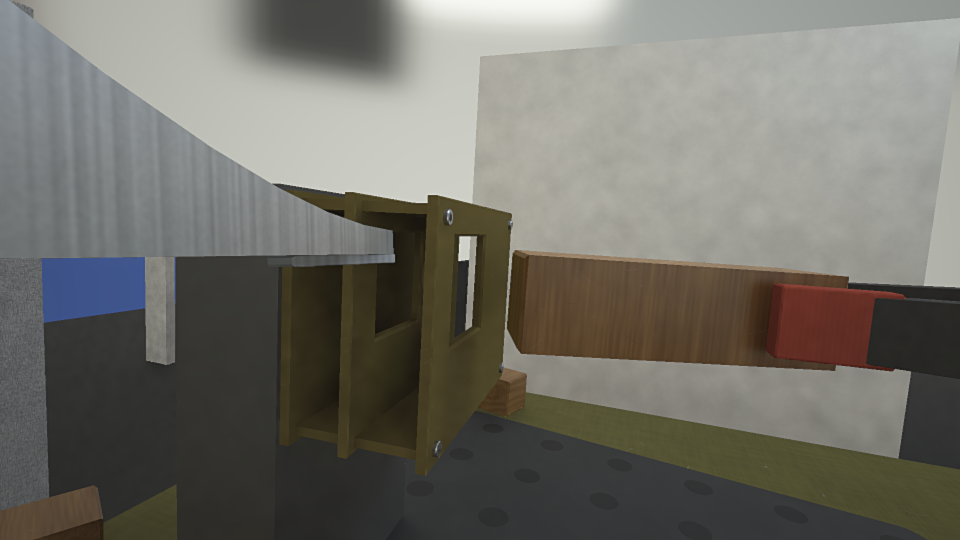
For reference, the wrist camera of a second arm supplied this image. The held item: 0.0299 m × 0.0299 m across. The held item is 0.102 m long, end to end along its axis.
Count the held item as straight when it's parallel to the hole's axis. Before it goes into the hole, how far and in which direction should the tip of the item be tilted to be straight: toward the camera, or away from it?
19° away from the camera

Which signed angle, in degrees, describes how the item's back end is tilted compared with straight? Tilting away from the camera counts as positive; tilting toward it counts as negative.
+19°

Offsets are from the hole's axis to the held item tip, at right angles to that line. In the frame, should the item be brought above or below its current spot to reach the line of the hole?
Above

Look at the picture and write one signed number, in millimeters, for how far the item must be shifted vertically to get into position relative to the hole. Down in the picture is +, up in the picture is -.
-1.7 mm

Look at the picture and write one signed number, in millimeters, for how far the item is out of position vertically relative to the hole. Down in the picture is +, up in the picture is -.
+1.7 mm

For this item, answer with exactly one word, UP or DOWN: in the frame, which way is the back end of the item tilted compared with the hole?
UP

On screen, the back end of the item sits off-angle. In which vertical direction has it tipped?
Up

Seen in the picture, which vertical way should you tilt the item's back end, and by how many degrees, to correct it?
Down, 2°
